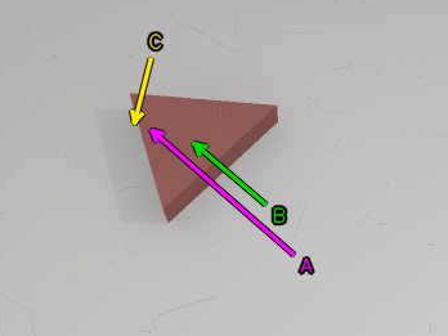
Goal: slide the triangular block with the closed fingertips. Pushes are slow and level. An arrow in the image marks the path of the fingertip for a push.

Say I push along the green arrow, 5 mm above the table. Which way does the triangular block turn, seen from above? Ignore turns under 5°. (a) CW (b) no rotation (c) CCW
b
